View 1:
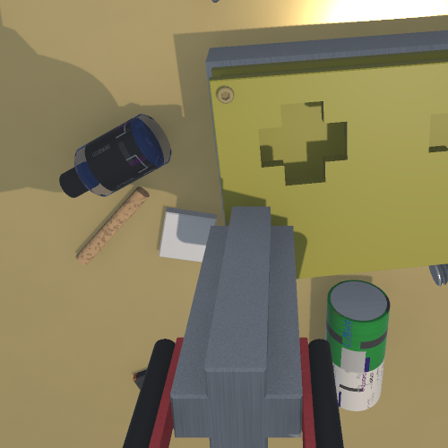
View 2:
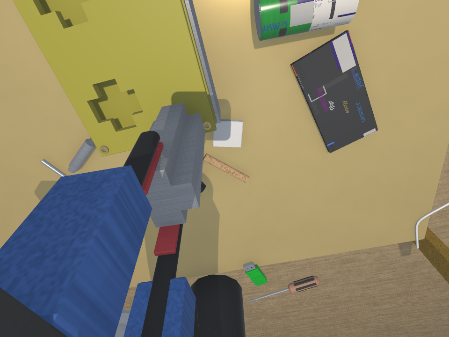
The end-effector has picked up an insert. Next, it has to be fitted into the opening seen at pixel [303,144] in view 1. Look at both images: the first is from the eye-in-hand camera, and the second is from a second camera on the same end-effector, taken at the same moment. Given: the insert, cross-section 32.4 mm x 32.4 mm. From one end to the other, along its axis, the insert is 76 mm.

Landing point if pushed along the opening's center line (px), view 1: (252, 236)
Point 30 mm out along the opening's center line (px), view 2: (95, 122)
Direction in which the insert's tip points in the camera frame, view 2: [-0.03, -0.58, 0.81]
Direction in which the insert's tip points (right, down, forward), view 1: [0.00, -0.35, 0.94]
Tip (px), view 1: (252, 241)
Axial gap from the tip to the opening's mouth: 3 mm
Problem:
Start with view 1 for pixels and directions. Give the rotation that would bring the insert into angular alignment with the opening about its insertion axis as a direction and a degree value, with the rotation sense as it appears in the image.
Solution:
anticlockwise 3 deg
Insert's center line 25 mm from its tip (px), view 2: (175, 144)
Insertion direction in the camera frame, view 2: [-0.01, -0.52, 0.86]
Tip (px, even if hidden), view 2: (179, 126)
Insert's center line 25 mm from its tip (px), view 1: (248, 282)
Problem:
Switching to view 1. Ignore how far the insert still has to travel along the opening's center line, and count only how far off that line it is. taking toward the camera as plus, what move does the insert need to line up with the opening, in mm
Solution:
+37 mm
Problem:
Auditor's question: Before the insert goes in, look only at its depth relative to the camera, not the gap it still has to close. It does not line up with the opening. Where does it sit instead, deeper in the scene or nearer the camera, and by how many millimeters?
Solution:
Deeper in the scene, 37 mm
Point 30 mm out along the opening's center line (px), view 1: (316, 180)
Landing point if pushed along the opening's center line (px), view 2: (180, 124)
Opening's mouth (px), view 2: (115, 106)
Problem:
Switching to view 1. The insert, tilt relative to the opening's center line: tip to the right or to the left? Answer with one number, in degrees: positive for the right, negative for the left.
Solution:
5
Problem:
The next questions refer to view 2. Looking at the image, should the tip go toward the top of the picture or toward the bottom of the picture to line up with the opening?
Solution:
Up
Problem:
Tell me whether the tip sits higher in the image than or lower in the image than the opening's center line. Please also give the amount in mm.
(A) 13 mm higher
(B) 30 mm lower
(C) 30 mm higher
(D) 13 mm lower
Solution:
D
